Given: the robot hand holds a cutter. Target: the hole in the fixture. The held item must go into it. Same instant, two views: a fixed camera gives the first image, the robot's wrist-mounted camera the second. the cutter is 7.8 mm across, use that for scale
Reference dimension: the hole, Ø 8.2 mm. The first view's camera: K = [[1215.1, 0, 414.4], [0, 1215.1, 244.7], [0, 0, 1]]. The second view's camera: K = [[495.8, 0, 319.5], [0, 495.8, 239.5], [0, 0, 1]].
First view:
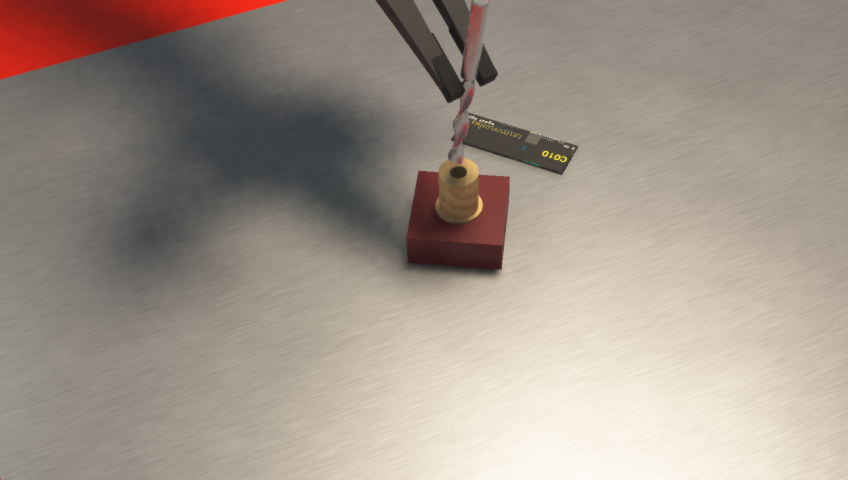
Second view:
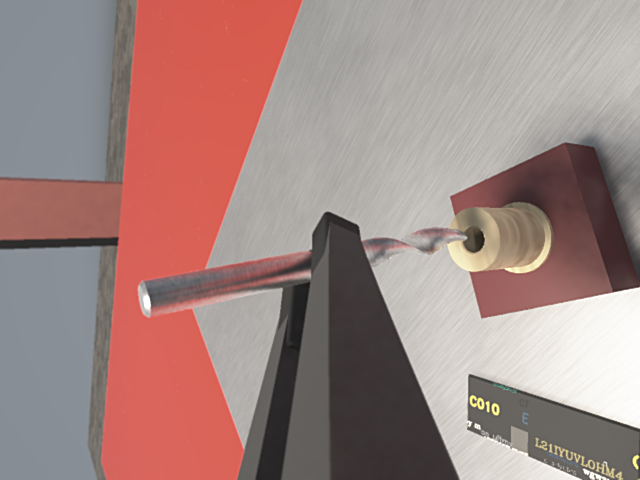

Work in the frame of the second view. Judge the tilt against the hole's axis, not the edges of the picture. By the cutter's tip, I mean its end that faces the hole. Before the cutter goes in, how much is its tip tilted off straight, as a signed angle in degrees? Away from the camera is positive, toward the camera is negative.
-6°
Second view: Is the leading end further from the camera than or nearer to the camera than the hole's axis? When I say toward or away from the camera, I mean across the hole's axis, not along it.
Nearer
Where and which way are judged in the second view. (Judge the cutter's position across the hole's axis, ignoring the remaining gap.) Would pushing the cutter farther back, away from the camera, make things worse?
No
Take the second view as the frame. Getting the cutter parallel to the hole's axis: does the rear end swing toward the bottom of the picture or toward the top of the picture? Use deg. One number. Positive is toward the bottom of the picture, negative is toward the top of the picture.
-7
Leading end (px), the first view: (454, 160)
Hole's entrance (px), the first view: (458, 171)
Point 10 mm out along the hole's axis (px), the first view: (458, 156)
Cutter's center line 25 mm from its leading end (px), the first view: (461, 119)
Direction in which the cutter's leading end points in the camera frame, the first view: [-0.10, 0.72, 0.69]
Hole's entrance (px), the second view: (472, 239)
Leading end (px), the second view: (457, 235)
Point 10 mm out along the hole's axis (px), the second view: (450, 240)
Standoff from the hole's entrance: 8.4 mm
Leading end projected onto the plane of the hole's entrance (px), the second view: (475, 234)
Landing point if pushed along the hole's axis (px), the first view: (455, 172)
